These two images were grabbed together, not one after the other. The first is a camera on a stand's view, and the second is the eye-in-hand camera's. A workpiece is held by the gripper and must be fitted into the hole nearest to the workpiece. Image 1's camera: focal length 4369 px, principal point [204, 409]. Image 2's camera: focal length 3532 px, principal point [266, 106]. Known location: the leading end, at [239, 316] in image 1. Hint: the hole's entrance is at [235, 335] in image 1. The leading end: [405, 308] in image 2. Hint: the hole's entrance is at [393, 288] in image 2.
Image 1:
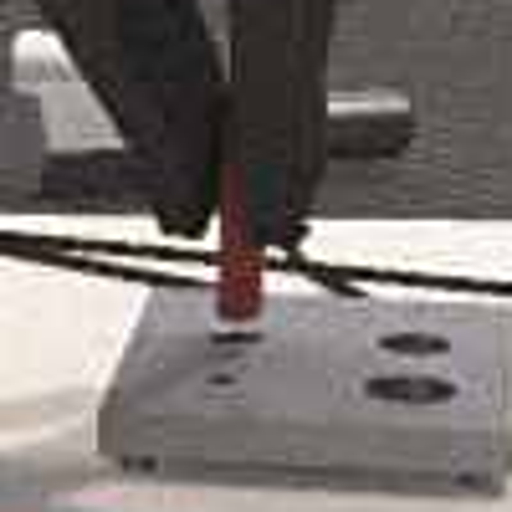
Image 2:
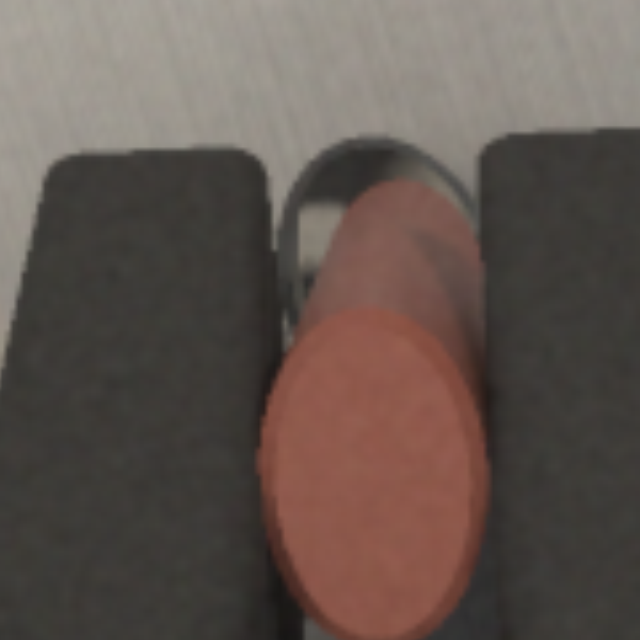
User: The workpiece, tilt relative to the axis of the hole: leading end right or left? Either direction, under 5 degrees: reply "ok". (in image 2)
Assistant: ok
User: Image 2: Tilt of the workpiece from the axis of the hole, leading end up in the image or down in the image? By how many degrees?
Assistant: 0 degrees
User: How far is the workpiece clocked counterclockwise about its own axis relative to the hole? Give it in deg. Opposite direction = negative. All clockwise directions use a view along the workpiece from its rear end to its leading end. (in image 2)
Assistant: -15
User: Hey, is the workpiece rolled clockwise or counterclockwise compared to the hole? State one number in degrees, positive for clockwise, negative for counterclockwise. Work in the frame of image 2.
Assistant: 15
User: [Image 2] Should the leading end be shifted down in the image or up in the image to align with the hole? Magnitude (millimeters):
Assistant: Up, 0.4 mm
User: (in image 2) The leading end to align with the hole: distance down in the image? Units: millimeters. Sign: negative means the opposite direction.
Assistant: -0.4
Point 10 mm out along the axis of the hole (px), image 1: [238, 272]
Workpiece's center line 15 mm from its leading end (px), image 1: [242, 221]
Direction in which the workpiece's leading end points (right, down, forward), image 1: [-0.04, 0.98, 0.21]
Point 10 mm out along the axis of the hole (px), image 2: [385, 324]
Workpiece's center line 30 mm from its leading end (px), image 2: [380, 444]
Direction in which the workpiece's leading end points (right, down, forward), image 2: [0.07, -0.09, 0.99]
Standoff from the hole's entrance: 3.2 mm
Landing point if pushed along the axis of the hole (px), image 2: [408, 297]
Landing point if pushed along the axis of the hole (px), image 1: [238, 336]
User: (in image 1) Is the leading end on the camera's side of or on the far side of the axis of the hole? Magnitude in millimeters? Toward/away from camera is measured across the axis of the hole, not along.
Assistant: Camera's side, 0.6 mm
